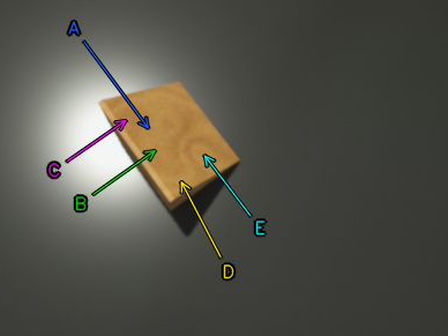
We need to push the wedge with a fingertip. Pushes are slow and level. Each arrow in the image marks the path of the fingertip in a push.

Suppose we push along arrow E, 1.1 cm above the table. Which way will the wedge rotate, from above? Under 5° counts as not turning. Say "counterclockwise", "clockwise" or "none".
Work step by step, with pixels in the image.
The push goes from [250, 215] to [205, 156].
In the image, it goes mostly up.
The center of mass is at [164, 145].
The push's line passes right of the center of mass.
Pushing up, right of the center of mass, turns it counterclockwise.
Answer: counterclockwise
